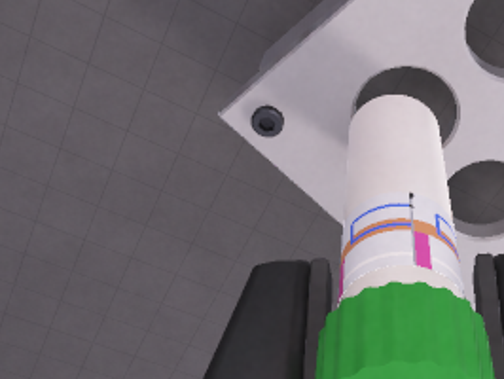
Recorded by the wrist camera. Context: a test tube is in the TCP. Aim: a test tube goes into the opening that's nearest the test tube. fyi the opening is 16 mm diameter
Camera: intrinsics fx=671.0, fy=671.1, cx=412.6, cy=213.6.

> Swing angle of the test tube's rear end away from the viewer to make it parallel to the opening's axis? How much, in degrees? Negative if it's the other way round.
-1

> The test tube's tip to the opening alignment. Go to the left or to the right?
Right

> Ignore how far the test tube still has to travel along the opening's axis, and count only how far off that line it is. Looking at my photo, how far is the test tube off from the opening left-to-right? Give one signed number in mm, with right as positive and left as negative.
-2 mm

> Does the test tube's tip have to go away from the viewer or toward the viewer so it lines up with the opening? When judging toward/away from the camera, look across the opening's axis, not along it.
Toward

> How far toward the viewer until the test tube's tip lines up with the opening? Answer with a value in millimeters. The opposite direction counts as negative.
3

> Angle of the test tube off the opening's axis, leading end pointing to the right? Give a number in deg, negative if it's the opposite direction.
-1

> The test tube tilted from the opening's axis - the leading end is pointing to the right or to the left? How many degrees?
1 deg left

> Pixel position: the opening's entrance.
[405, 116]

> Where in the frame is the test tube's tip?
[394, 132]

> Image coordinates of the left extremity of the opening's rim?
[354, 117]

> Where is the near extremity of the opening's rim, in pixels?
[404, 67]

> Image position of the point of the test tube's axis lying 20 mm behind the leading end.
[397, 207]

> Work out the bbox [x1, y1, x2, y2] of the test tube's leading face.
[353, 95, 434, 166]

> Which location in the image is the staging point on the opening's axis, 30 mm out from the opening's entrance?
[412, 233]

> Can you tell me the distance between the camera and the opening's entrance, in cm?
10.5 cm

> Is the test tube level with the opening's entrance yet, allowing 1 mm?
Yes

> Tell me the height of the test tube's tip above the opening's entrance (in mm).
0

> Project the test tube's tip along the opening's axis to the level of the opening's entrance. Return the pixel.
[393, 131]
